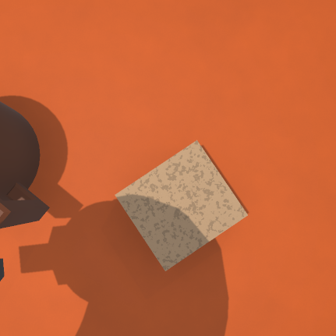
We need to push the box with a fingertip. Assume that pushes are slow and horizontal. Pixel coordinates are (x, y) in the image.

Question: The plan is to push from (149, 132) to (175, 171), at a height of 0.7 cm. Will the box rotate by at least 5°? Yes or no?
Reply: Yes
